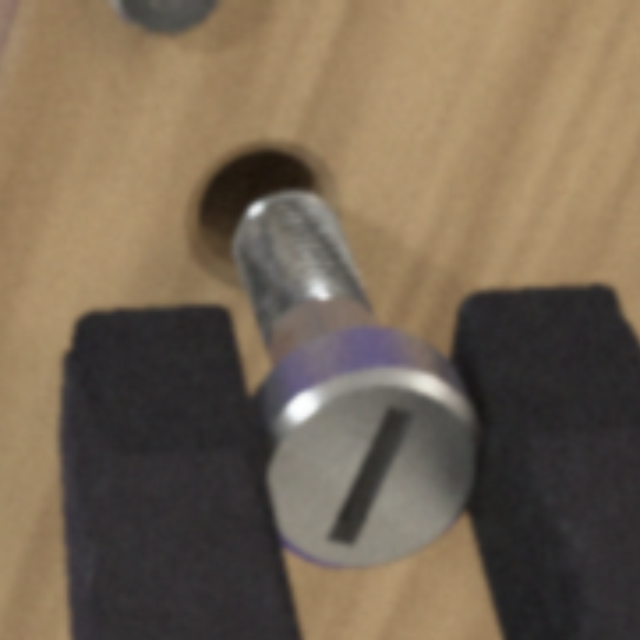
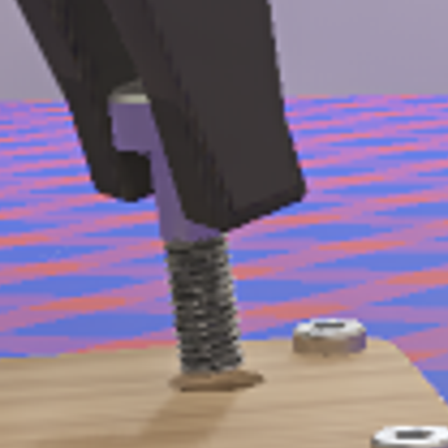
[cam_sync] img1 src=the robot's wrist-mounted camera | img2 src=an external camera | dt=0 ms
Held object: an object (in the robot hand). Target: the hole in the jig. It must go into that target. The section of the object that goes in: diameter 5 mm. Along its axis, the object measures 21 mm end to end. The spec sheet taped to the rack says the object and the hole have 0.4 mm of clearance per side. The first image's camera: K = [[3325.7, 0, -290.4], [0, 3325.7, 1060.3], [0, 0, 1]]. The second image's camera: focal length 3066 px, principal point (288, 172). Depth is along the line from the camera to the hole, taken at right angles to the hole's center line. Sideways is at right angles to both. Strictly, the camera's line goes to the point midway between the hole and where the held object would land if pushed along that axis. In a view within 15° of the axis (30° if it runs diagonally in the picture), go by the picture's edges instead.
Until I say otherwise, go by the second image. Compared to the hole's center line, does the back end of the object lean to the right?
No

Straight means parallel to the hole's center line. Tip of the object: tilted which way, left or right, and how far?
5° to the right
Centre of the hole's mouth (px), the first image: (262, 216)
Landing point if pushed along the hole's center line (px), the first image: (281, 228)

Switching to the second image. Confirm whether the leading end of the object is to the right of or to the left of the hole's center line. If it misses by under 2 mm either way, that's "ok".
ok
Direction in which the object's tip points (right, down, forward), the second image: [0.13, 0.97, 0.19]
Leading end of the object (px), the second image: (212, 367)
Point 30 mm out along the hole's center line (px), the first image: (396, 508)

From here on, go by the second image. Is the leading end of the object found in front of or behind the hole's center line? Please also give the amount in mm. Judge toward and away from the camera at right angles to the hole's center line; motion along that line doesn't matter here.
1 mm in front

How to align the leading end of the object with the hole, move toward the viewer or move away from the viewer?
Away
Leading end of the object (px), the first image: (286, 239)
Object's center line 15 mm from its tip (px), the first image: (344, 404)
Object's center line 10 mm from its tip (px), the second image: (194, 233)

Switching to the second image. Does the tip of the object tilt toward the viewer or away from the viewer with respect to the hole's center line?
Away

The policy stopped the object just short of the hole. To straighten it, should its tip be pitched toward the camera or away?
Its tip should be pitched toward the camera.
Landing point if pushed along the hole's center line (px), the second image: (213, 384)
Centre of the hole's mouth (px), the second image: (216, 381)
